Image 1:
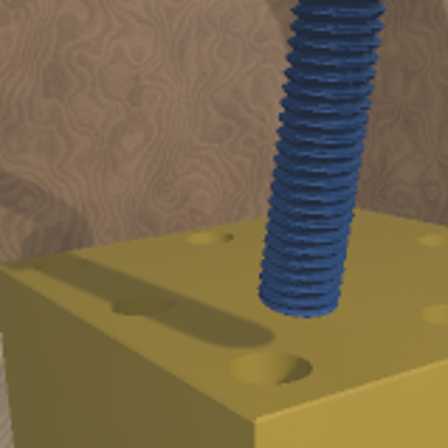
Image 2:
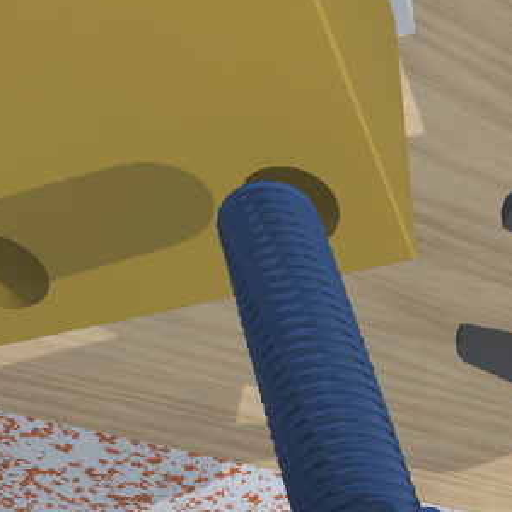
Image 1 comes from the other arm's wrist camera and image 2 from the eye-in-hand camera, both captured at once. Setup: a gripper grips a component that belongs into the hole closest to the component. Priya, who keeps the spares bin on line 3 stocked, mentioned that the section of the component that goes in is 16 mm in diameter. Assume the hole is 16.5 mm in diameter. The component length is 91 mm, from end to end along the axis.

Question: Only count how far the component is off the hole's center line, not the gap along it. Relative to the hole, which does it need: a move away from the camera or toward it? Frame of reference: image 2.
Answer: away
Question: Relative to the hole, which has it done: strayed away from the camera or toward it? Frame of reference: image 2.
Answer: toward
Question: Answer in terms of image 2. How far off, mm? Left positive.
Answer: 3 mm
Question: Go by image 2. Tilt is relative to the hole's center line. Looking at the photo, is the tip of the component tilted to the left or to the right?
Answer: To the left.
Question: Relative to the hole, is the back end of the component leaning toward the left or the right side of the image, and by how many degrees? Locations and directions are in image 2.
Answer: Toward the right side, 11 degrees
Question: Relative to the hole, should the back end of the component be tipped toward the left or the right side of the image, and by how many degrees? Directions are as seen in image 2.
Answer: Toward the left side, 11 degrees
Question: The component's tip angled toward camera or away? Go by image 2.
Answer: away
